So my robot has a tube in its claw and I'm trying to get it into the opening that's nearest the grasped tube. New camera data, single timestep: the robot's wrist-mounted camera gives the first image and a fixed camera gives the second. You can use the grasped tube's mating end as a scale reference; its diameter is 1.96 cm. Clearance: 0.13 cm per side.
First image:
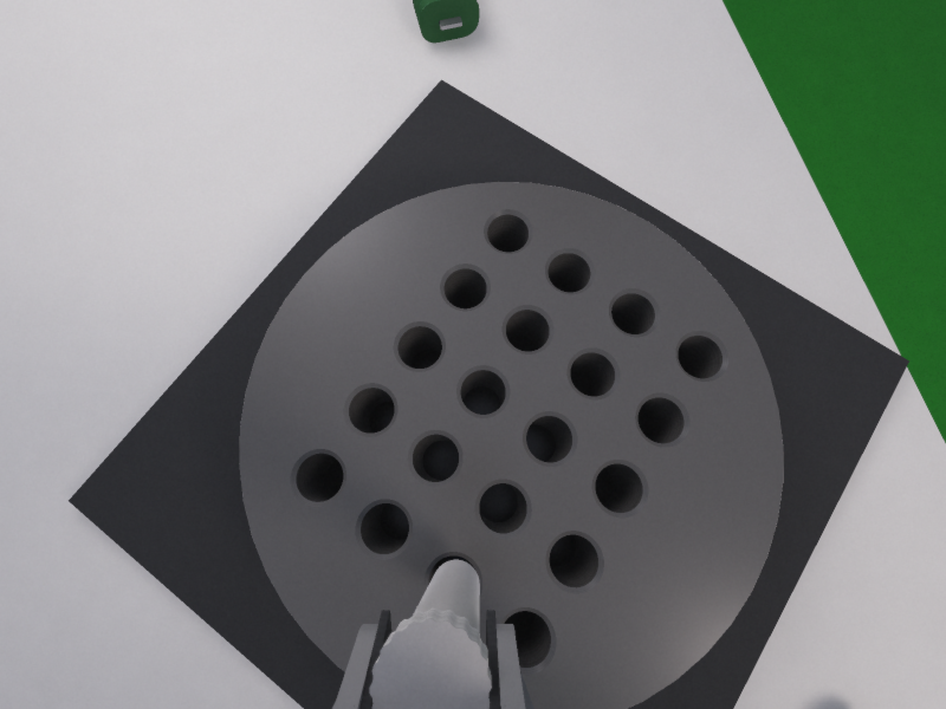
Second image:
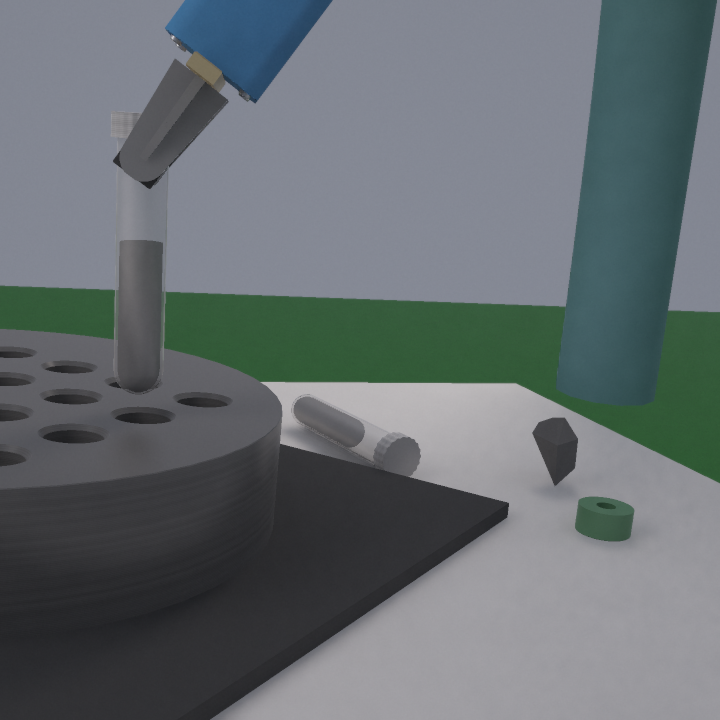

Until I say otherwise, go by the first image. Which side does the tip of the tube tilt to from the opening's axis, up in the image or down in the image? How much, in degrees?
down, 2°

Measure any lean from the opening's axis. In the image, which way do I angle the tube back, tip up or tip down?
Tip up

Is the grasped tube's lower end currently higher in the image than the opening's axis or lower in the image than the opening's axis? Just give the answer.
higher

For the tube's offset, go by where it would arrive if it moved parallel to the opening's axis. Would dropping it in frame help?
Yes

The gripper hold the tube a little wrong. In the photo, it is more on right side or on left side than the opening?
Right side

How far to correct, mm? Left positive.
2 mm

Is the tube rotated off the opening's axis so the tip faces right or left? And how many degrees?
right, 1°

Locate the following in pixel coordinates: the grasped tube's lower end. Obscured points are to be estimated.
(456, 581)

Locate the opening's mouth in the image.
(453, 583)

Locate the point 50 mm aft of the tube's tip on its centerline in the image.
(449, 610)

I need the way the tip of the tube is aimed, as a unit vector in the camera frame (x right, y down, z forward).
[0.02, 0.27, 0.96]

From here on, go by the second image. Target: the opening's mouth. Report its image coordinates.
(143, 415)

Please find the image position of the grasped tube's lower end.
(138, 393)

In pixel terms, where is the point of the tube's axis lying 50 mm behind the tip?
(140, 270)

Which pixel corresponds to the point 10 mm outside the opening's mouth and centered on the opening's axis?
(144, 391)

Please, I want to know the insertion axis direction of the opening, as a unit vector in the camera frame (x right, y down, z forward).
[-0.09, 0.98, 0.20]

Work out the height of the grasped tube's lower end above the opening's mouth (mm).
8 mm

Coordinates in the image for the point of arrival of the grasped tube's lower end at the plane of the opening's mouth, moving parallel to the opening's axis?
(137, 413)

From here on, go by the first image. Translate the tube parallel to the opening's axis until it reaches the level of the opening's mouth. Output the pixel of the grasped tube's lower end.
(457, 576)

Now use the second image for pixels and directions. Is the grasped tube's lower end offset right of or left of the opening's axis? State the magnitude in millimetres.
left, 3 mm

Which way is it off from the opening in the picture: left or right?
Left
